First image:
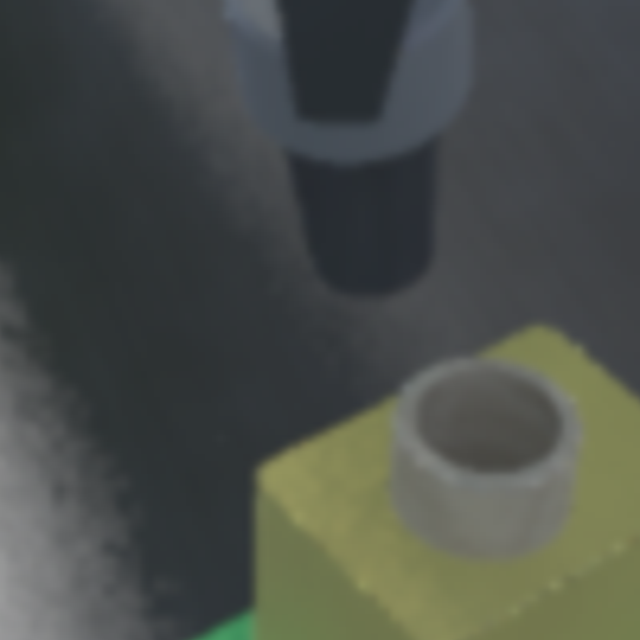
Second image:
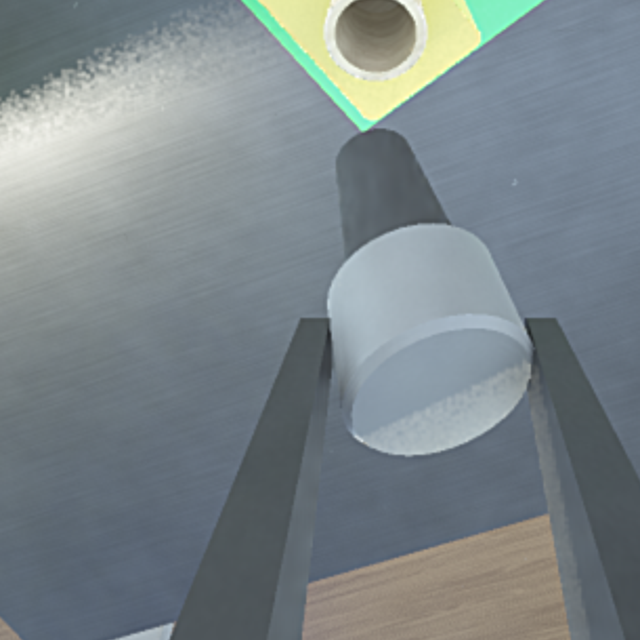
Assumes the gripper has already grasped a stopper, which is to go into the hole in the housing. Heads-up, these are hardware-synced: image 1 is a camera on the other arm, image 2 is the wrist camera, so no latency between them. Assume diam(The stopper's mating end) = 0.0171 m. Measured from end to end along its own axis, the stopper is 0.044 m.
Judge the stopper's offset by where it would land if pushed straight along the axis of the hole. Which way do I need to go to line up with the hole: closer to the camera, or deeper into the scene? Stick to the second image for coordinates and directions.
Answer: Closer to the camera.
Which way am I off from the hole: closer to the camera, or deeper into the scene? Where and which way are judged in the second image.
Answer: Deeper into the scene.
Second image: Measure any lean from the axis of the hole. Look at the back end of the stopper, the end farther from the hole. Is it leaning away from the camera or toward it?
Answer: Away
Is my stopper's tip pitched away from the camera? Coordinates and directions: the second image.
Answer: No.
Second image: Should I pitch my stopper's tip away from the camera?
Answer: Yes.
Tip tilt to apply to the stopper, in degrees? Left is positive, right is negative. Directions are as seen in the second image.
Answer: -11.4°
